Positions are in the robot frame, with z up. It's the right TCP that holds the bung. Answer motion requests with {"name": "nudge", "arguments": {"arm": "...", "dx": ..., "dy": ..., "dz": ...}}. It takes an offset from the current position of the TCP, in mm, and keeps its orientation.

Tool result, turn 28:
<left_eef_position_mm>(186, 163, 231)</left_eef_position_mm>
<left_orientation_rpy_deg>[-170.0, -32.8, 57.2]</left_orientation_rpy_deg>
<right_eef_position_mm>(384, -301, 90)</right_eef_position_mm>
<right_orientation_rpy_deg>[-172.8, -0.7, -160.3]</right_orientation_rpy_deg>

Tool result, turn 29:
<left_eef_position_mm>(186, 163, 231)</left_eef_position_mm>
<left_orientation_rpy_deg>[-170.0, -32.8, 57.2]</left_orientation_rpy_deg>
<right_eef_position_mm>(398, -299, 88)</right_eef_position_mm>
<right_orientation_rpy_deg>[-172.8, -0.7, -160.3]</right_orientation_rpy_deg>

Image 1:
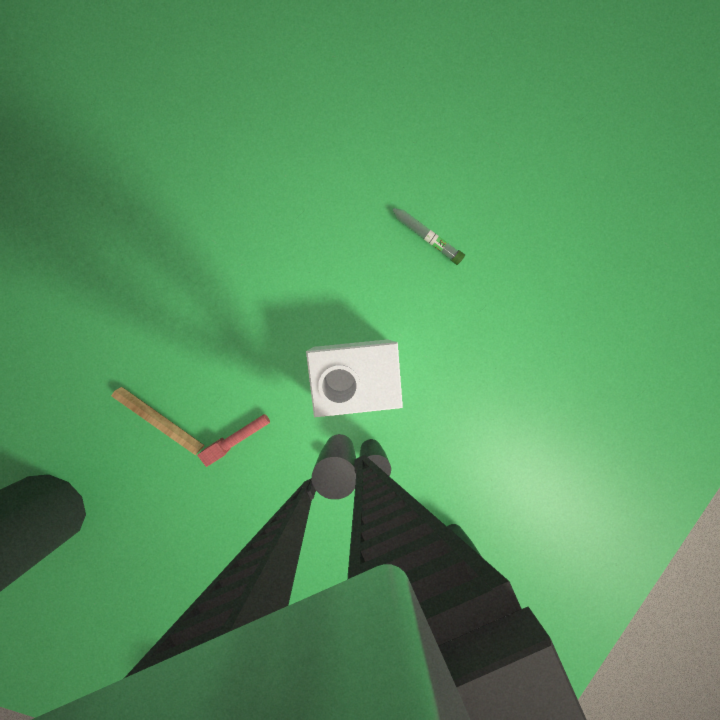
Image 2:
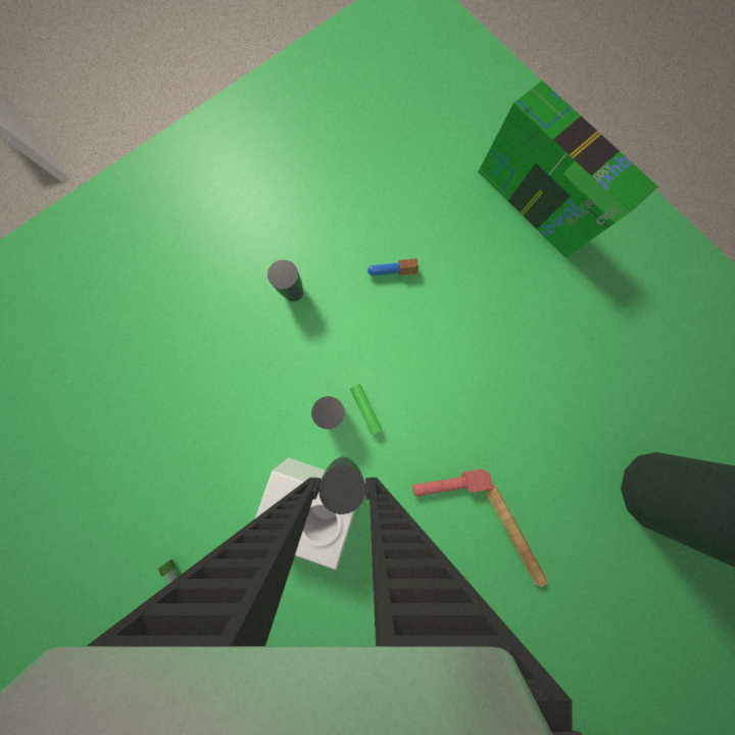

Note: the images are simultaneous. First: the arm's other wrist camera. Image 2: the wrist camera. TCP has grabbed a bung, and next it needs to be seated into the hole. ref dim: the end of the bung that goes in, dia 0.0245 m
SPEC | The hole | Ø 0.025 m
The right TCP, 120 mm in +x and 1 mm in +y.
{"name": "nudge", "arguments": {"arm": "right", "dx": 120, "dy": 1, "dz": 0}}
